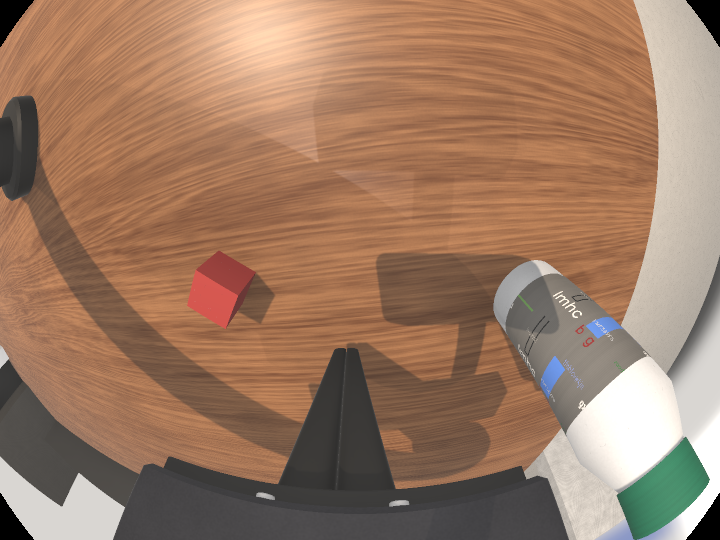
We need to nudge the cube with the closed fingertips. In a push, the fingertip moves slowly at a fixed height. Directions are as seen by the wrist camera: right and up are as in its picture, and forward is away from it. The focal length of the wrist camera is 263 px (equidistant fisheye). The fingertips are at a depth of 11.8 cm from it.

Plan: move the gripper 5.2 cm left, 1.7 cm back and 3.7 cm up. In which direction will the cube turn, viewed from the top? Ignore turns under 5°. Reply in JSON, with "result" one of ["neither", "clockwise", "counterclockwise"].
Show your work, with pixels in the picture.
The push goes from (346, 351) to (222, 271).
In the picture, it goes mostly left.
The center of mass is at (221, 288).
The push's line passes above the center of mass.
Pushing left, above the center of mass, turns it counterclockwise.
Answer: {"result": "counterclockwise"}
